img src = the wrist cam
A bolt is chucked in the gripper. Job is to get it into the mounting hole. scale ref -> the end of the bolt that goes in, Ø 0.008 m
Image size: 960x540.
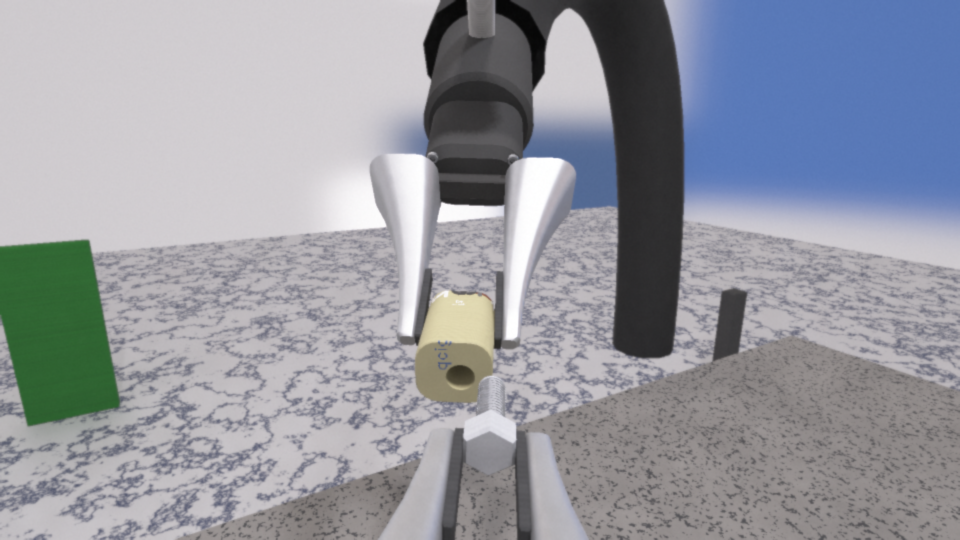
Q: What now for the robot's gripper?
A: Swing the bolt's back end 3.7° to the far side, pivoting on its tip. Shift the bolt 9 mm left and 2 mm to the far side. Then guide it straight in.
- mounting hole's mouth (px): (460, 377)
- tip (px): (491, 387)
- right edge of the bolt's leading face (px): (505, 388)
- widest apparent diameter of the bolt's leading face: 27 px
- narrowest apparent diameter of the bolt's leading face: 23 px
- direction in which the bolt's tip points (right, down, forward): [0.04, -0.32, 0.95]
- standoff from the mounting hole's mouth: 7 mm
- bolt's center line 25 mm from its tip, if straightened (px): (489, 447)
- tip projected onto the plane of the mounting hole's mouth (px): (492, 373)
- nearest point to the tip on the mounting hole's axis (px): (458, 391)
